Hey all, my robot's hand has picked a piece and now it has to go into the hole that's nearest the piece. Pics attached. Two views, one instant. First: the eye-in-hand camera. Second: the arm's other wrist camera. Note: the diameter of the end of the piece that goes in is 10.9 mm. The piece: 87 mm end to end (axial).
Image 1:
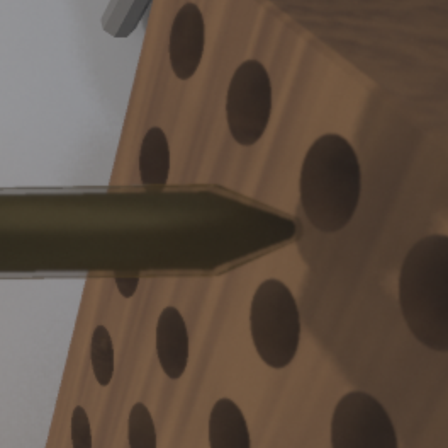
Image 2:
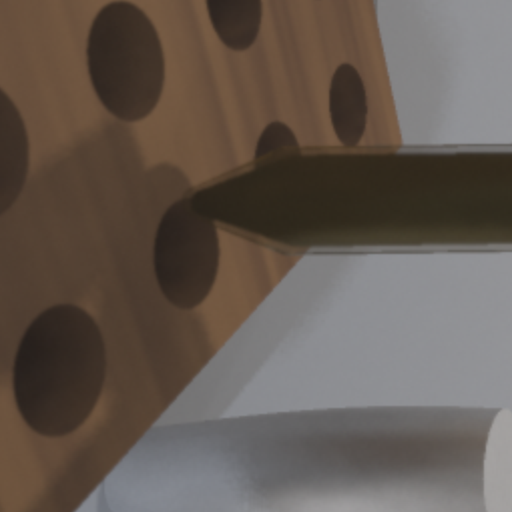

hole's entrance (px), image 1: (328, 183)
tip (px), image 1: (296, 229)
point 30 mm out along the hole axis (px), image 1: (68, 187)
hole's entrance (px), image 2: (188, 253)
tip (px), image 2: (189, 202)
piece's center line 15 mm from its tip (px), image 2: (341, 200)
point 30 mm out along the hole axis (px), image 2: (482, 249)
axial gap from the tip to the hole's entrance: 2 mm
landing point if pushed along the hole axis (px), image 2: (169, 202)
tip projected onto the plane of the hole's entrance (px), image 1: (313, 228)
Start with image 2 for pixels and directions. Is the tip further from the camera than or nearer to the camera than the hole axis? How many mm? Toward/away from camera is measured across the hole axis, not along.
3 mm nearer
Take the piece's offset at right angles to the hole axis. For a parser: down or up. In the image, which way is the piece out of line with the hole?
up
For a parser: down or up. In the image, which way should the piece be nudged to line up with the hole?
down
